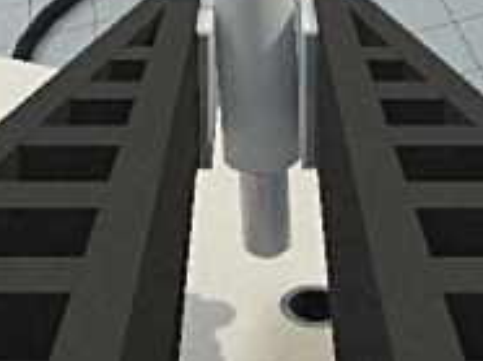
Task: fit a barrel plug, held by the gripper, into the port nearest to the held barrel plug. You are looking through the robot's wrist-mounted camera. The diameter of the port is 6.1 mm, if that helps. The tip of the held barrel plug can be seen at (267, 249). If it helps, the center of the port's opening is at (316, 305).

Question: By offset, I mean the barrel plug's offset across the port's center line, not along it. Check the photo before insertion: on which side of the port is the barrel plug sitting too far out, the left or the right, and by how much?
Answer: The left, 5 mm
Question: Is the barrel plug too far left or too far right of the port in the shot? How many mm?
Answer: Left, 5 mm
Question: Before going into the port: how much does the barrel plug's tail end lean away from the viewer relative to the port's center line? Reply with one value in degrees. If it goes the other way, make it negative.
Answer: 0
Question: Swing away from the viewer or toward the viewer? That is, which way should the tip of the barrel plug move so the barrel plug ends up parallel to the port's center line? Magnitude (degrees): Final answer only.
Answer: 0°
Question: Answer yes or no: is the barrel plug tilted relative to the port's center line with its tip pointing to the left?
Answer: no
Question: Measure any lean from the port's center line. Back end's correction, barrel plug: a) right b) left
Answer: a
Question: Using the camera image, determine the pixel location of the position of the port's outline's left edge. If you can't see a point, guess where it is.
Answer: (288, 305)
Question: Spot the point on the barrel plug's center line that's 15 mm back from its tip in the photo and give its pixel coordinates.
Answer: (260, 120)
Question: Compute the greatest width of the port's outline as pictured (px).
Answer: 55
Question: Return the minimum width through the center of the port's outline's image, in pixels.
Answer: 32
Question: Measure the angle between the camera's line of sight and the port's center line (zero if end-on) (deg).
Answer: 57
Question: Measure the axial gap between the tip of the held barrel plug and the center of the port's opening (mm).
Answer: 7
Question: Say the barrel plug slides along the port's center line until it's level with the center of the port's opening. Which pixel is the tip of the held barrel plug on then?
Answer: (267, 308)
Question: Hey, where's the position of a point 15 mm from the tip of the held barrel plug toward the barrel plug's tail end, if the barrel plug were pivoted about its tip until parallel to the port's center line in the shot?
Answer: (268, 120)
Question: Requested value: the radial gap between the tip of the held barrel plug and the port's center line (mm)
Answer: 5
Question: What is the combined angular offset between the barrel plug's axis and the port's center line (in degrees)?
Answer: 3
